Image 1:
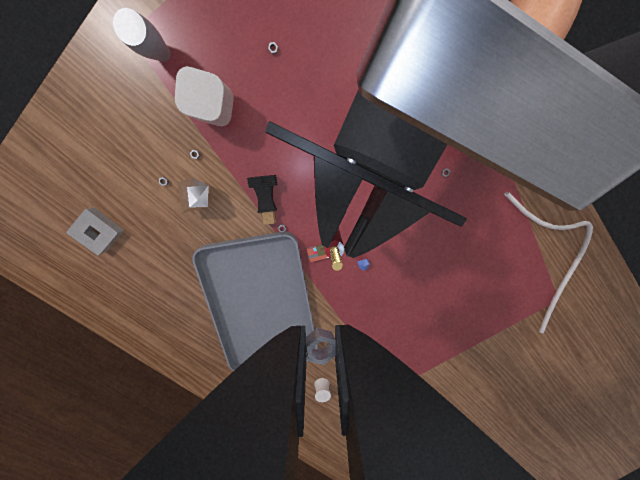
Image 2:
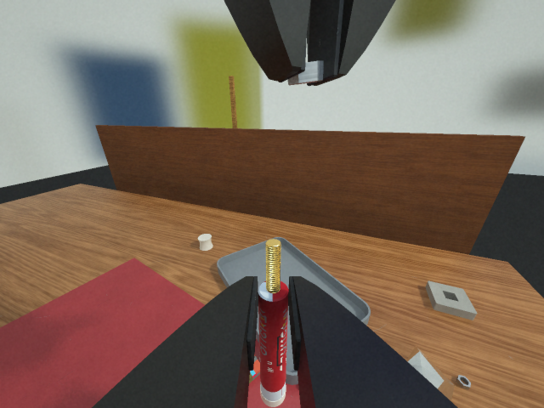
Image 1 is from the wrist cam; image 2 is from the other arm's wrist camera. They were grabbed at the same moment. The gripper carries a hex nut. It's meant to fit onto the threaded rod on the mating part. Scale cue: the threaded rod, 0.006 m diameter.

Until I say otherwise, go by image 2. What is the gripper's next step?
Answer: Swing the hex nut's tail end 6° right and 13° away from the camera, pivoting on its leading end. Move the hex nut 9.8 mm left and 4.8 mm toward the camera. Then push it straight on.
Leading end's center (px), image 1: (319, 340)
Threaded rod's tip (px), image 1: (337, 266)
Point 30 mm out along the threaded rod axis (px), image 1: (343, 299)
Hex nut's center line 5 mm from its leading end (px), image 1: (322, 350)
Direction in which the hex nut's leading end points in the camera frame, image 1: [-0.21, -0.23, 0.95]
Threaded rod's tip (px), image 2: (273, 242)
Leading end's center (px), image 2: (305, 83)
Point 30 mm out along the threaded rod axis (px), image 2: (273, 162)
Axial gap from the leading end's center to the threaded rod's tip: 54.2 mm
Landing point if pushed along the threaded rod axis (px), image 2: (298, 237)
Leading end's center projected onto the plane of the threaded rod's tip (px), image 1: (317, 265)
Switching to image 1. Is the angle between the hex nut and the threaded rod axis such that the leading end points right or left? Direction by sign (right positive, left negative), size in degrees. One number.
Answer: -12
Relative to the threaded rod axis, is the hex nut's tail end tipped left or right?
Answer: Right
